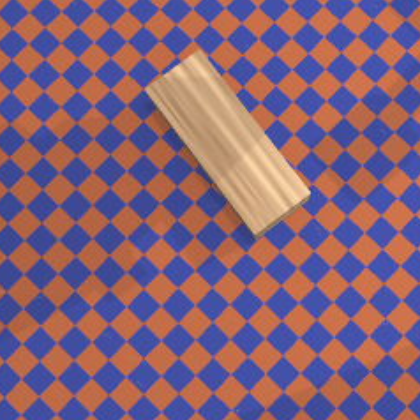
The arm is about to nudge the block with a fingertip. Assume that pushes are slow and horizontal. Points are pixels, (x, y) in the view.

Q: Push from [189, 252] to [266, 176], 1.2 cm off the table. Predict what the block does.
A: It slides, and turns counterclockwise by about 35° (seen from above).
